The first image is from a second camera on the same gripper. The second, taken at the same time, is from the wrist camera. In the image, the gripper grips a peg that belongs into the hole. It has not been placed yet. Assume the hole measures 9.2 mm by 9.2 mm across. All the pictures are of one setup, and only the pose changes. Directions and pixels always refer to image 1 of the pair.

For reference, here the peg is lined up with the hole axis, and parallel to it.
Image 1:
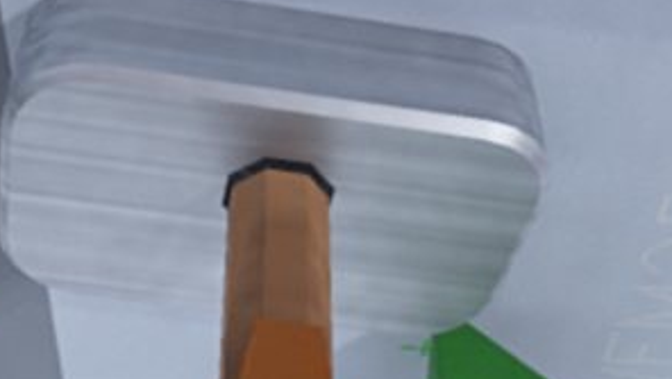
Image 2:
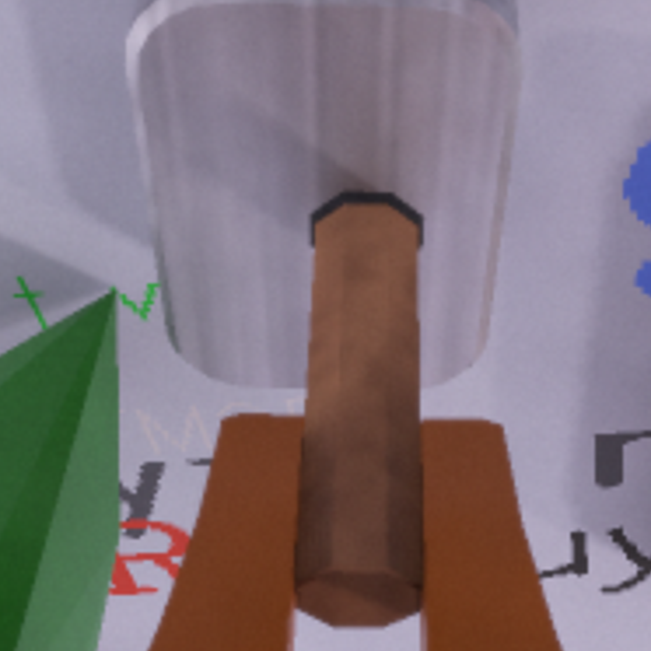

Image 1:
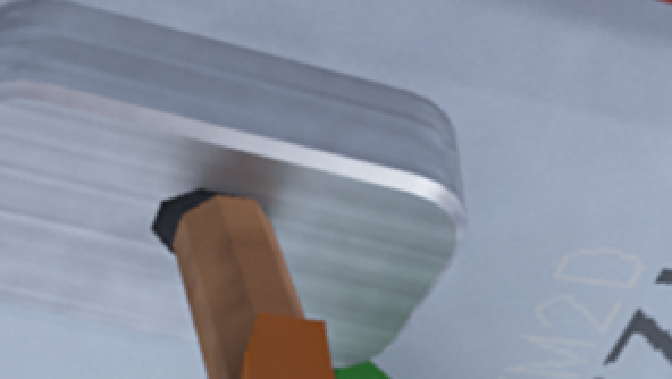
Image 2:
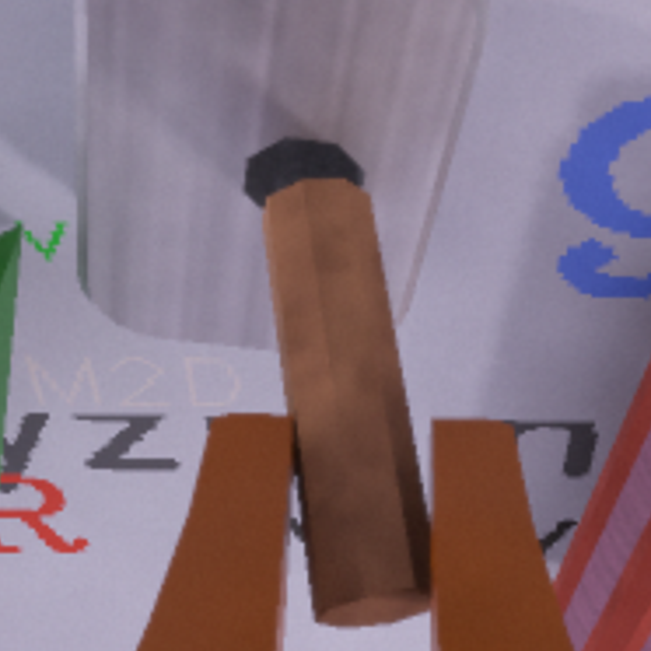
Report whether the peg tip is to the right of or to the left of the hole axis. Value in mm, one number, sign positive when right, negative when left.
1.4
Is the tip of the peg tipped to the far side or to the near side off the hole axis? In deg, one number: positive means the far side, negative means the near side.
8.7
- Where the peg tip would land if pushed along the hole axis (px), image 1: [222, 221]

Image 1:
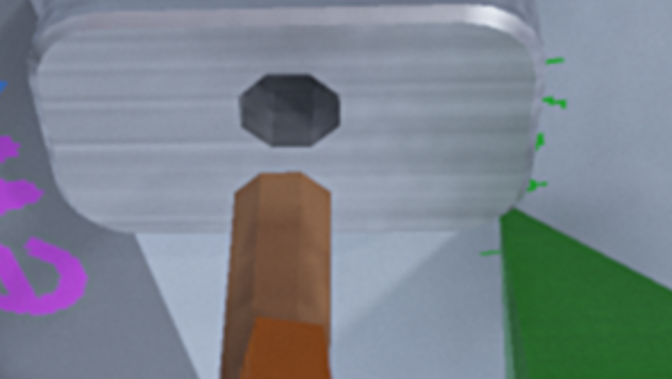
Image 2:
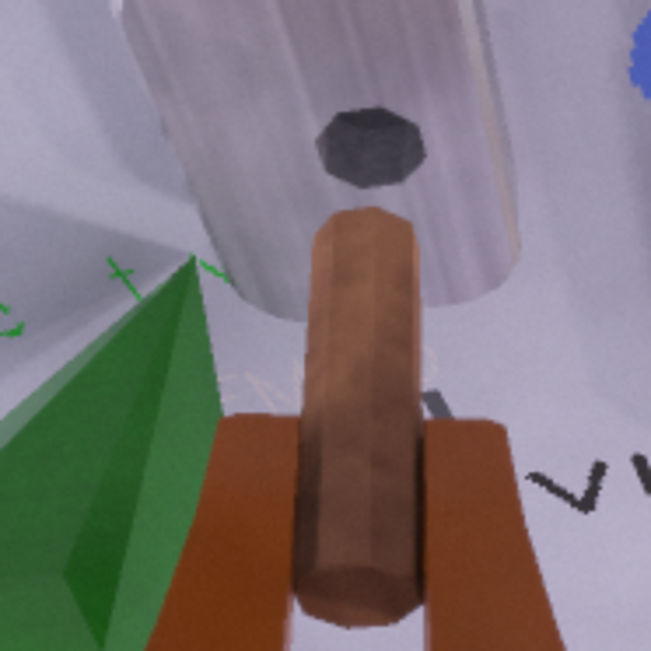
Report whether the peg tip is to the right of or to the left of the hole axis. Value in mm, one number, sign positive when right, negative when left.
-0.2
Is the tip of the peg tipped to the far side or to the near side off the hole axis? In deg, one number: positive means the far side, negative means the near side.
0.6
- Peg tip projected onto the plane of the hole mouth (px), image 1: [287, 111]

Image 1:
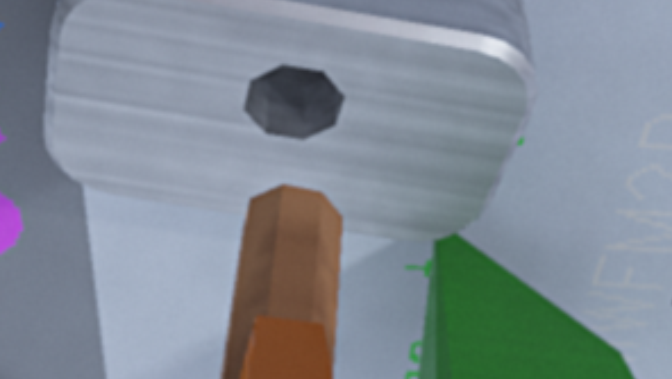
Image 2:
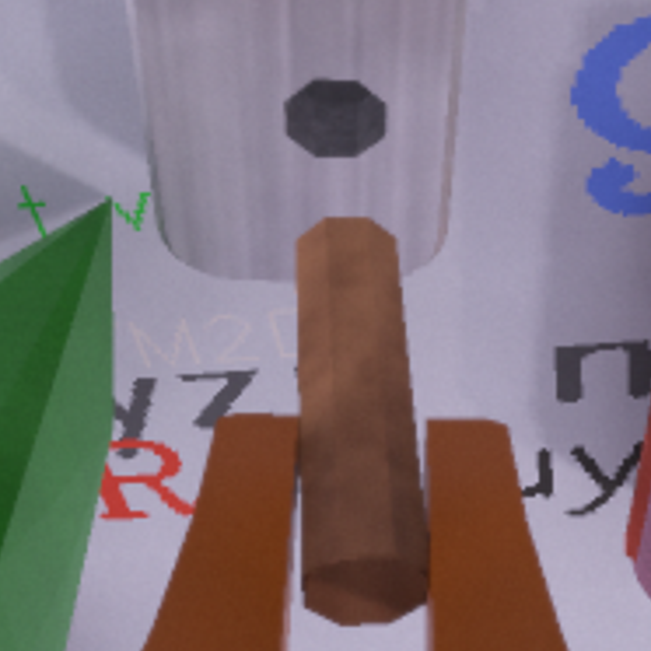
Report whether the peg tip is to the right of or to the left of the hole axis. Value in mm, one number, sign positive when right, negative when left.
0.4
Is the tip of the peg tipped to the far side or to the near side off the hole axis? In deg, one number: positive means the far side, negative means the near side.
4.3
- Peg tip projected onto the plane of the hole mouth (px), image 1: [298, 93]

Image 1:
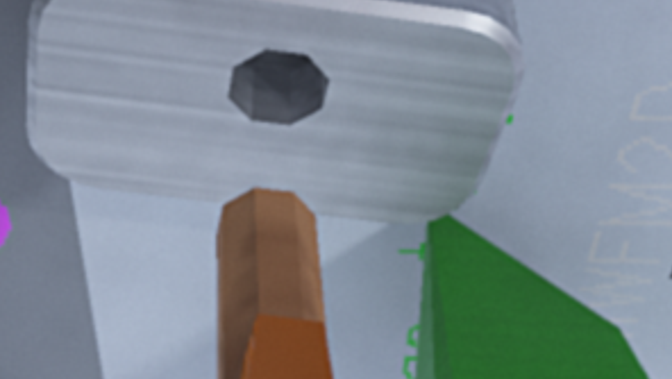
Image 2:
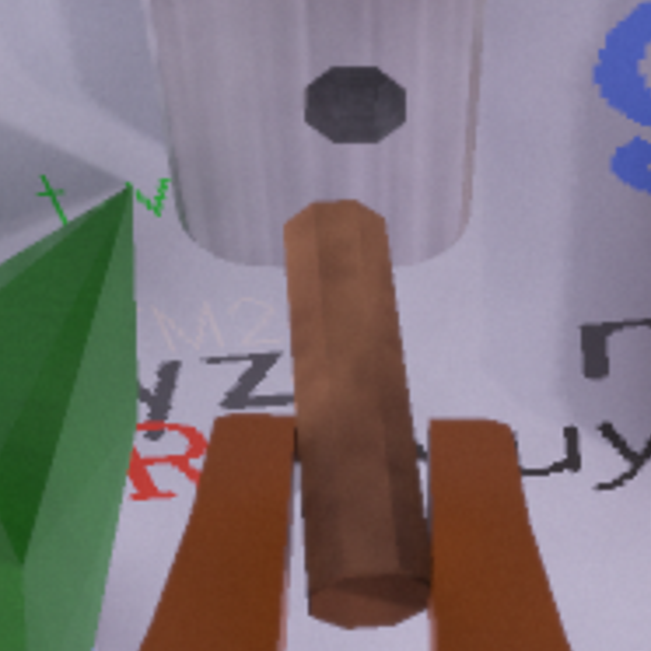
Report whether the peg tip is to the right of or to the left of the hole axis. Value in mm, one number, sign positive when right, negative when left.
-0.9
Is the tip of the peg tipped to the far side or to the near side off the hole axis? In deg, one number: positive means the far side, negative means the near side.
5.9
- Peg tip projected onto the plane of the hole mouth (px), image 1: [268, 97]

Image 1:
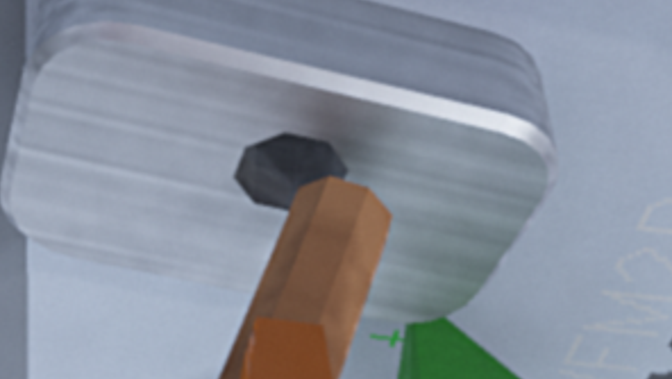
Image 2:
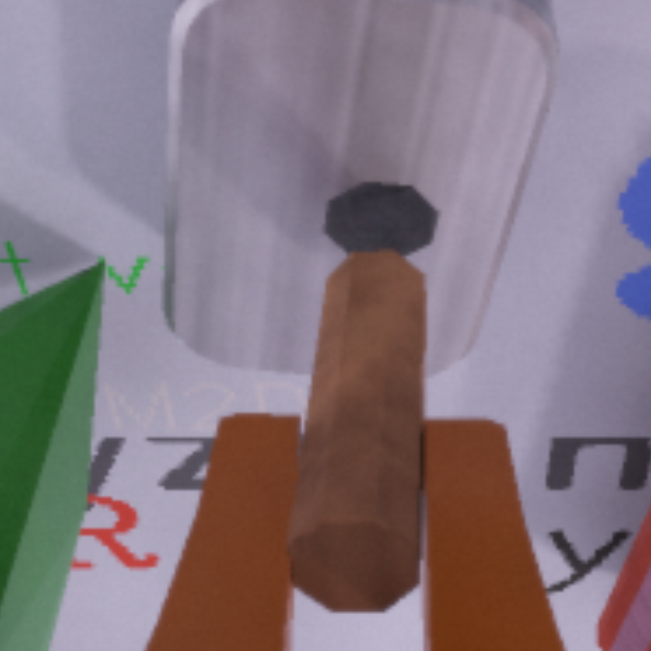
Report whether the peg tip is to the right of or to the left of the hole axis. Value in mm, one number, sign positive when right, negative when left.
4.5
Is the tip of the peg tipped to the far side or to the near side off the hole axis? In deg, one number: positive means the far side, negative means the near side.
1.2
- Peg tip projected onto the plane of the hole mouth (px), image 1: [342, 182]
